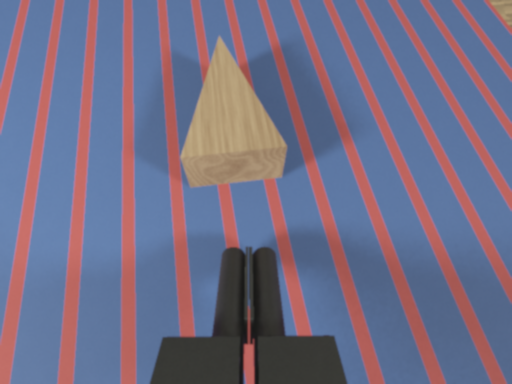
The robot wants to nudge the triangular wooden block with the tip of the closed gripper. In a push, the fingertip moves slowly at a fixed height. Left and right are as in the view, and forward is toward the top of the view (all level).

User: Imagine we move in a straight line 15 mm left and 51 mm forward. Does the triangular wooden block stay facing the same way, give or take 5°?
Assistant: No

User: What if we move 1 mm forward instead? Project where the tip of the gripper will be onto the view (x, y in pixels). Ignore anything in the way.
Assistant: (248, 255)
